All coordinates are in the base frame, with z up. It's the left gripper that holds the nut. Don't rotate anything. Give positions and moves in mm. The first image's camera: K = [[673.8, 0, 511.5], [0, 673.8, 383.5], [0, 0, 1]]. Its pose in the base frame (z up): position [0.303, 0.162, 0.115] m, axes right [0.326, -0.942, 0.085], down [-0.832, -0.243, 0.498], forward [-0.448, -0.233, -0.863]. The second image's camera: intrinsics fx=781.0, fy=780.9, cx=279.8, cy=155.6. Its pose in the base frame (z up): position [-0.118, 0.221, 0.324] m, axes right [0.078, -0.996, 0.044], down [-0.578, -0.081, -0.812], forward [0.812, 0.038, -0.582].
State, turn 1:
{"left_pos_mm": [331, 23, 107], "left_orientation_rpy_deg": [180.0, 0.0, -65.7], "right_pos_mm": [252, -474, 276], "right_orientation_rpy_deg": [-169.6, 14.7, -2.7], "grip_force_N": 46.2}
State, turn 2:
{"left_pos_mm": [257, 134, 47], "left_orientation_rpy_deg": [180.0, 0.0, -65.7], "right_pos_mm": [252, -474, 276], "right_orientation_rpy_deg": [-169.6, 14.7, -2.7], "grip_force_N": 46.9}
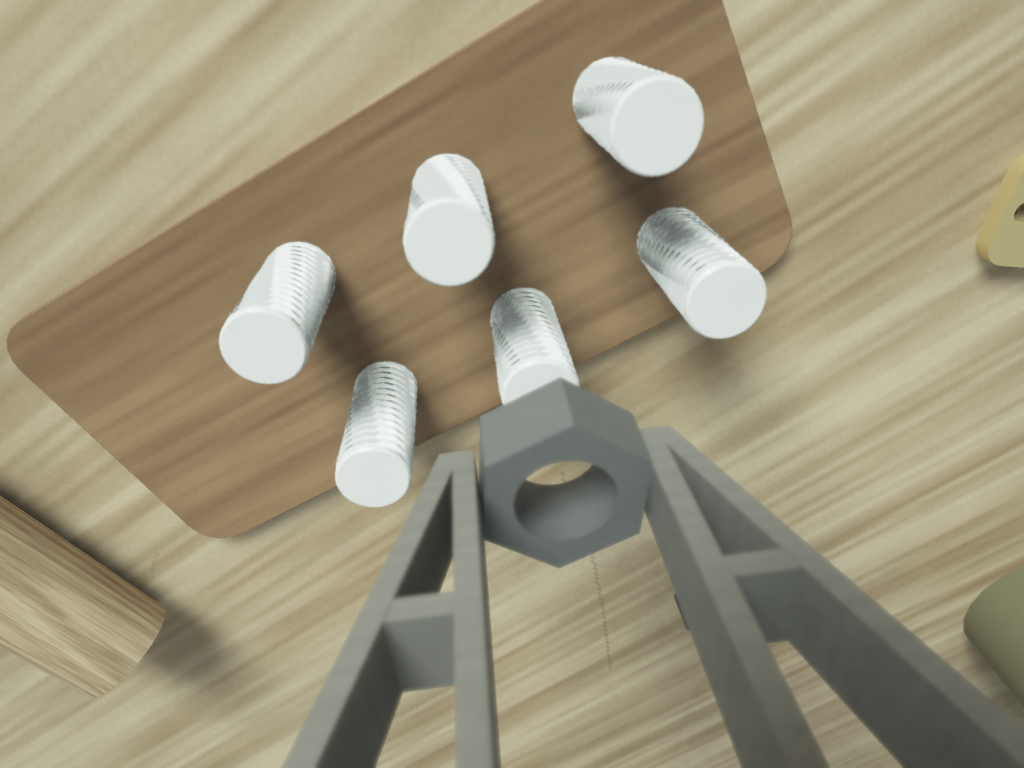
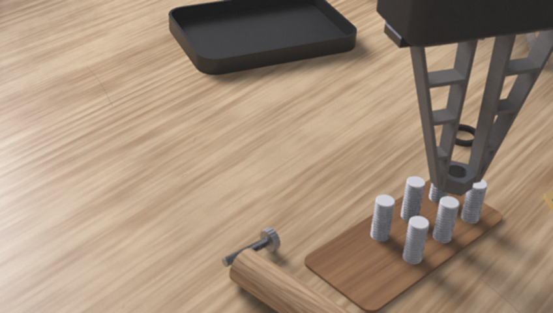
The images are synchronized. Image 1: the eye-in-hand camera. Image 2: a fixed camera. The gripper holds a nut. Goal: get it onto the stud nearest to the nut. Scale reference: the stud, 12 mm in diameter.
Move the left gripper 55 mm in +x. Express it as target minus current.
[55, 0, 0]
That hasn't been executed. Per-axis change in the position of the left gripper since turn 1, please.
[-74, 111, -60]
